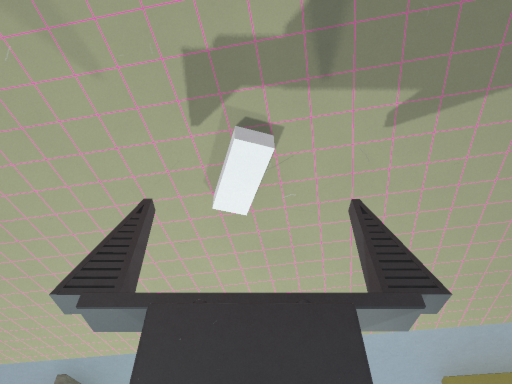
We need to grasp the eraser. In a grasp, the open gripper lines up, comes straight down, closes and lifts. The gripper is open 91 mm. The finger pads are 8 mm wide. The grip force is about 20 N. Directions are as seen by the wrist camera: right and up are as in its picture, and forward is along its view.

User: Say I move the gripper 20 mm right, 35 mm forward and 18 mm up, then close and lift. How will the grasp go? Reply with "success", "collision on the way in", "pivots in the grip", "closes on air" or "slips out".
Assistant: success

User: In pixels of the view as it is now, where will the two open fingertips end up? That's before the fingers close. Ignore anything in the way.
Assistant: (207, 170) and (368, 170)

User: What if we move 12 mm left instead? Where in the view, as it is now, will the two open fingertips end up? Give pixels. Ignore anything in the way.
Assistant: (127, 204) and (323, 204)

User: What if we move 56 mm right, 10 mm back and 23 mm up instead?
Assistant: (276, 153) and (483, 154)

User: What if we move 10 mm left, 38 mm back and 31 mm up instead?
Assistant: (92, 120) and (349, 121)

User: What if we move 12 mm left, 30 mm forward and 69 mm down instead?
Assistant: (148, 328) and (312, 327)

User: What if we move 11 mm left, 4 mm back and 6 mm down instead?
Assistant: (126, 217) and (328, 217)
